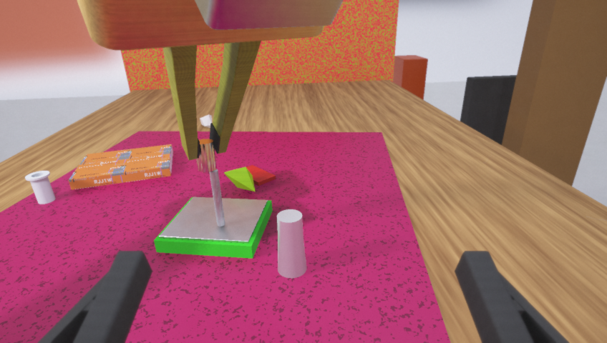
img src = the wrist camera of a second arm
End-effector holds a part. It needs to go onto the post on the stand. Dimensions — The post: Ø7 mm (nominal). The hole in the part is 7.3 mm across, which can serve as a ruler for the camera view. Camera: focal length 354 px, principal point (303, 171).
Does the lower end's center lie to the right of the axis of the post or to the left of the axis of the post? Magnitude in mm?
4.6 mm left
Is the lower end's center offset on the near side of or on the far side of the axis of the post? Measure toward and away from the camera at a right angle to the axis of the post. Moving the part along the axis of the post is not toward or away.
Near side
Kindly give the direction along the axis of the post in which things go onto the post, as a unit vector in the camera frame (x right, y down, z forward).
[0.03, 0.91, 0.41]
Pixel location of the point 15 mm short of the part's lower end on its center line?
(205, 151)
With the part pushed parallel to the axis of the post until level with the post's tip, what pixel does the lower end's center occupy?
(207, 172)
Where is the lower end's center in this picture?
(207, 169)
